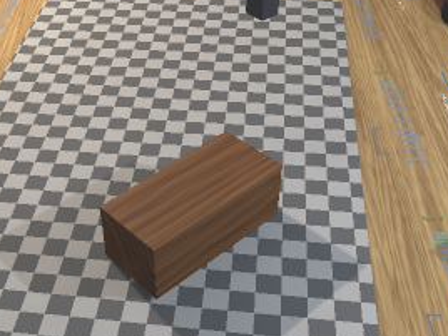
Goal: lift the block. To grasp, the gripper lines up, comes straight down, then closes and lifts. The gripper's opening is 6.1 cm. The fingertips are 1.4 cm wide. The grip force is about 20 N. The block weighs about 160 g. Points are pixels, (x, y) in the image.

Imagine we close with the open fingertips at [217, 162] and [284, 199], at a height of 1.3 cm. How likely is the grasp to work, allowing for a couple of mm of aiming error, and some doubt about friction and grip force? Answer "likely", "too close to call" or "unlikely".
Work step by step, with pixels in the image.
Way in: clear.
The fingers overlap it by 3.2 cm from their tips.
Width at the pads: 5.1 cm
Once gripped, the pads press on it head-on.
Weight: about 160 g
Center of mass: [193, 210], 5.6 cm horizontally from the middle of where it's gripped
The pads can hold that.
Answer: likely
